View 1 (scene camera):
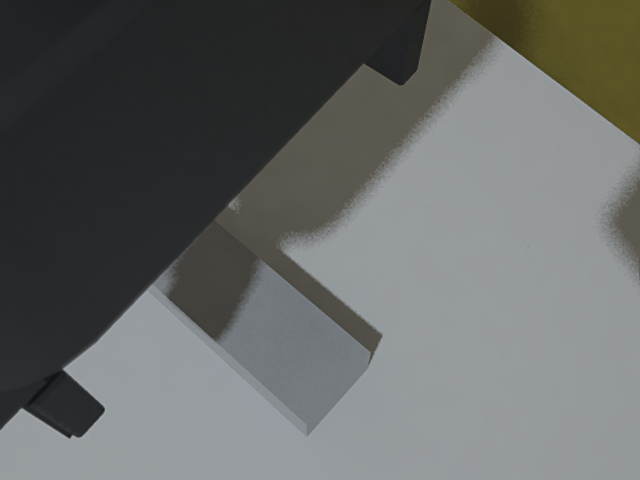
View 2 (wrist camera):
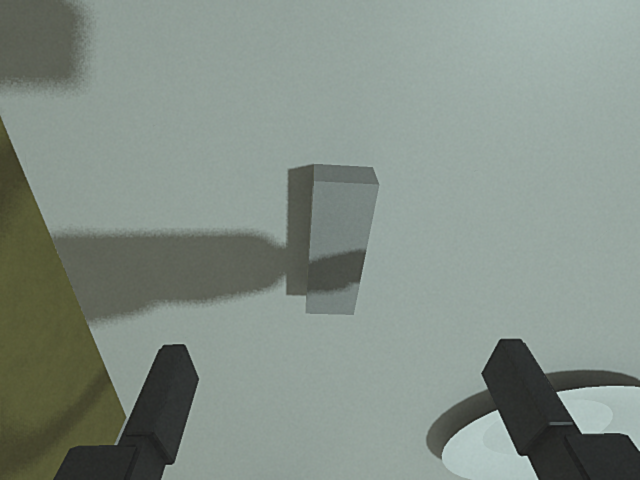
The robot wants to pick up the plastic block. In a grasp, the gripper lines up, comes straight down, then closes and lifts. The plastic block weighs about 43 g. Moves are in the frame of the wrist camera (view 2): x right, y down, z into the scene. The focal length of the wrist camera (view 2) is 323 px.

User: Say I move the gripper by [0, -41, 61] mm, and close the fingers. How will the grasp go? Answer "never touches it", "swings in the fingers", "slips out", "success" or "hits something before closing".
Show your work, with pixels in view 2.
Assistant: Open fingertips: [238, 243] and [431, 241]
Their height above the table: 8 mm
Way in: clear.
The fingers overlap it by 11 mm from their tips.
Width at the pads: 29 mm
Once gripped, the pads press on it head-on.
Weight: about 43 g
Center of mass: [335, 247], 2 mm horizontally from the middle of where it's gripped
The pads can hold that.
Answer: success

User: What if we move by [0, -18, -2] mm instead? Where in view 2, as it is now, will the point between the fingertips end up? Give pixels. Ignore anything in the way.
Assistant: [343, 310]

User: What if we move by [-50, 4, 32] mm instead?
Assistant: [226, 341]
